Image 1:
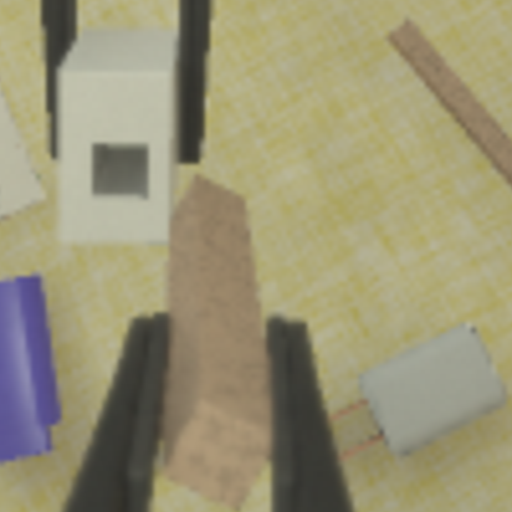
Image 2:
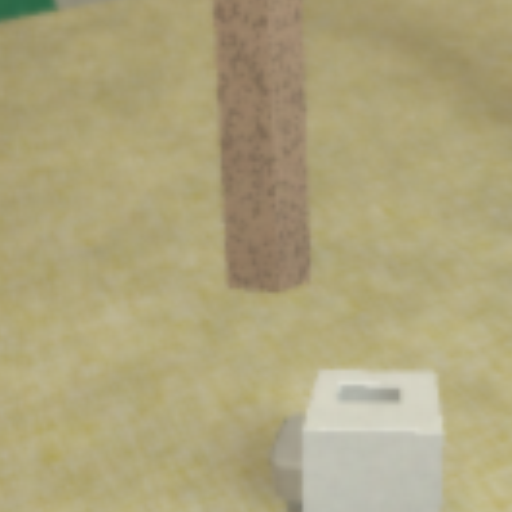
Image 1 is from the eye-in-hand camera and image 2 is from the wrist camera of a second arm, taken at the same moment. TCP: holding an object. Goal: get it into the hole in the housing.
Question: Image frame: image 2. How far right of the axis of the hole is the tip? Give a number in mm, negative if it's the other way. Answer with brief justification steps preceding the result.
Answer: Tip at [269, 285], hole at [369, 392]
Gap along the axis ≈ 16.2 mm
Pushed straight in, it lands at [270, 388]
Its miss has a component of 99.0 px left
Scale that way ≈ 6.59 px/mm
Offset = 99.0 / 6.59 = 15.0 mm
=> -15.0

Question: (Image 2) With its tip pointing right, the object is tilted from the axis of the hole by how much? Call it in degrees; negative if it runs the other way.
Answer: 2

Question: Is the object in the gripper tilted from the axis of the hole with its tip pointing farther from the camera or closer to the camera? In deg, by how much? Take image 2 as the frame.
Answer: 0 deg

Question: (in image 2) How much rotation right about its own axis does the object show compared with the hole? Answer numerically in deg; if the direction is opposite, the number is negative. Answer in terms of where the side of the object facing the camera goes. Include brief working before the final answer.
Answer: Across its tip, its midline runs from [244, 283] to [295, 287]
Matched to the hole, that would run from [239, 285] to [299, 284]
So it's rolled about 27° left
=> -27

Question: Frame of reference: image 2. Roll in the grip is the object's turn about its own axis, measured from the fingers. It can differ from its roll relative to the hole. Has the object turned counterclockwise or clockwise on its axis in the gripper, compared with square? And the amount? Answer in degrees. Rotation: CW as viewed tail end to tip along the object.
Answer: clockwise, 27 deg

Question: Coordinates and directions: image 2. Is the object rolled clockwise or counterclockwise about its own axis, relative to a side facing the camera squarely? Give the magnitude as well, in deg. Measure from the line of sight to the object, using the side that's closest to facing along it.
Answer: Hard to tell from this view: probably between 59 deg clockwise and 29 deg clockwise. A closer look or another angle would help.
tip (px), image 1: [207, 209]
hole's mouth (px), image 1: [120, 172]
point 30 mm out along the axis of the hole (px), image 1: [103, 229]
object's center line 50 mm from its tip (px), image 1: [213, 336]
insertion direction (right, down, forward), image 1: [0.00, -0.17, 0.99]
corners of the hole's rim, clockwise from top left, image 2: [339, 383], [399, 384], [400, 402], [336, 401]
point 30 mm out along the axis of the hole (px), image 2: [372, 196]
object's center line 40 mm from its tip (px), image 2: [258, 9]
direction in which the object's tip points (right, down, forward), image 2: [0.01, 0.98, 0.21]
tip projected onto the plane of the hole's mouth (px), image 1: [209, 179]
